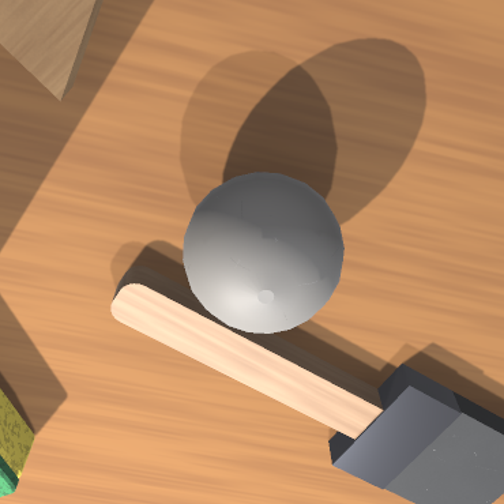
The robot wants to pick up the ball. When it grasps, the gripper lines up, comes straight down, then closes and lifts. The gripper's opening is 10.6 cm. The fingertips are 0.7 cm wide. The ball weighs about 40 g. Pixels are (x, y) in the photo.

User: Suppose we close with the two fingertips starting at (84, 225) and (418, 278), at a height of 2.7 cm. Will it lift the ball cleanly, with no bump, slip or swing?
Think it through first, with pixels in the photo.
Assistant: Way in: clear.
The fingers overlap it by 2.3 cm from their tips.
Width at the pads: 4.9 cm
Once gripped, the pads press on it about 10° from head-on.
Weight: about 40 g
Center of mass: (263, 251), 0.1 cm horizontally from the middle of where it's gripped
The pads can hold that.
Answer: Yes.
